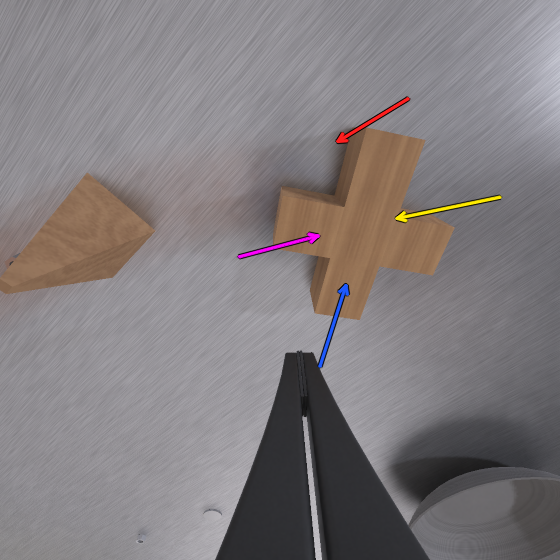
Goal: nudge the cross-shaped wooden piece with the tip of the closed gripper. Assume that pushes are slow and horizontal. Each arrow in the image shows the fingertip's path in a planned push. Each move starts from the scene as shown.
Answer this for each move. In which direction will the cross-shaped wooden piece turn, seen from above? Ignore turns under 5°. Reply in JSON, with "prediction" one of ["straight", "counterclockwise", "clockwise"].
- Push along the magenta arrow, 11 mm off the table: {"prediction": "clockwise"}
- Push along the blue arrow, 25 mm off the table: {"prediction": "straight"}
